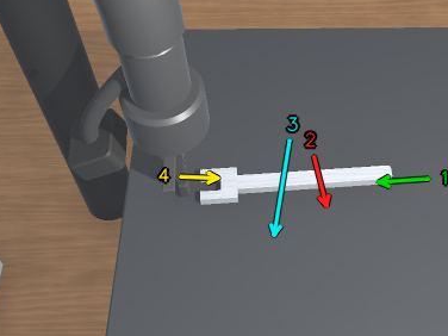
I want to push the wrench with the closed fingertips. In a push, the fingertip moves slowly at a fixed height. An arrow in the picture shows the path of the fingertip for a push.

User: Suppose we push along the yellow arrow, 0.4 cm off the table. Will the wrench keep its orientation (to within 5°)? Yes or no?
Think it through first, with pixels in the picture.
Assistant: The push goes from [180, 176] to [217, 178].
In the picture, it goes mostly right.
The center of mass is at [287, 181].
The push's line passes through the center of mass.
Pushing right, through the center of mass, slides it with almost no turn.
Answer: Yes
